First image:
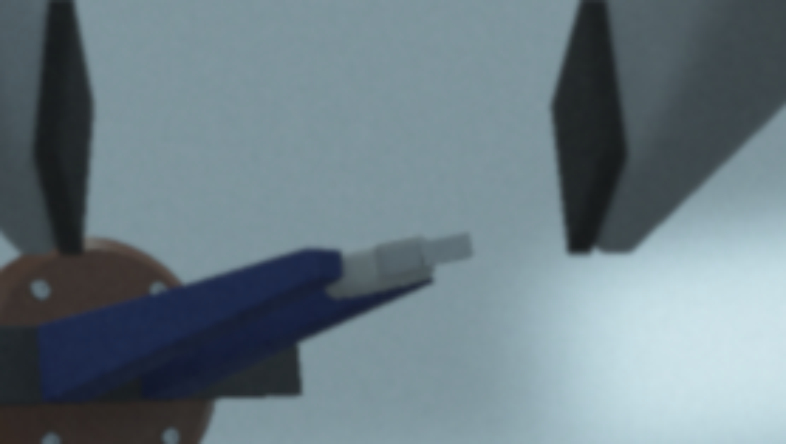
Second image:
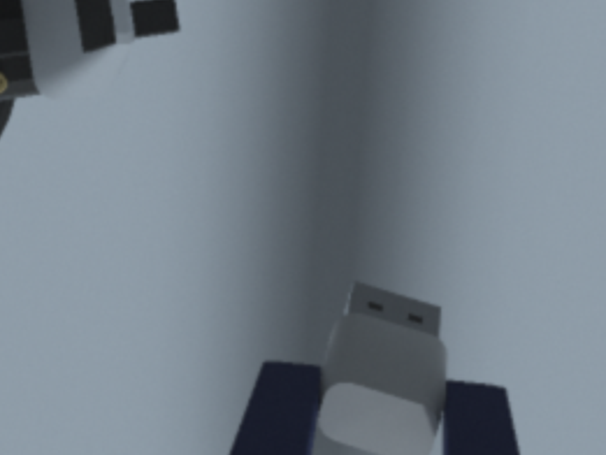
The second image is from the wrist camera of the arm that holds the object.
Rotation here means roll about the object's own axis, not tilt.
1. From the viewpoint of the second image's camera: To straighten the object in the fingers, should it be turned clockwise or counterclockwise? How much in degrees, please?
Counterclockwise, 11°

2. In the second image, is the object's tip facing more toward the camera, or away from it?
Away

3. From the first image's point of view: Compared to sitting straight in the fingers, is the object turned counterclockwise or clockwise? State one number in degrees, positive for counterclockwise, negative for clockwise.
11
